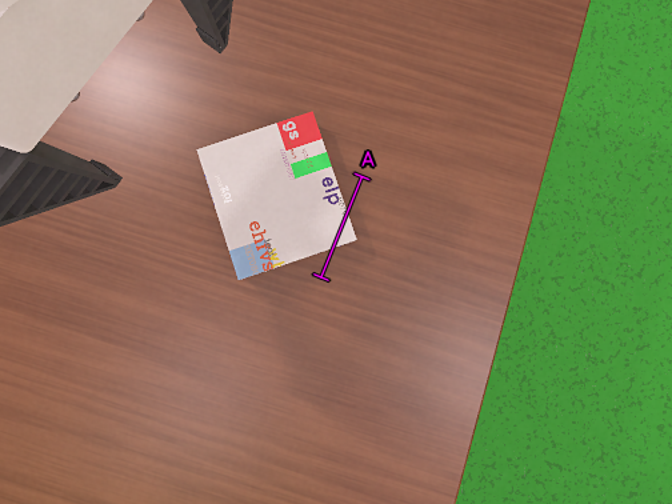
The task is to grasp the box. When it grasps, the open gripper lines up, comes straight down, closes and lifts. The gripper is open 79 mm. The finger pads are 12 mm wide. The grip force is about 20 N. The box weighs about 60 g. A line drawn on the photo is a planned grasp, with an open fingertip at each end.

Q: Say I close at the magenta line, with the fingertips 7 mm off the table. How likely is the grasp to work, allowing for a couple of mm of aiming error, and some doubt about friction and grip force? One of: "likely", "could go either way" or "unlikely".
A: unlikely
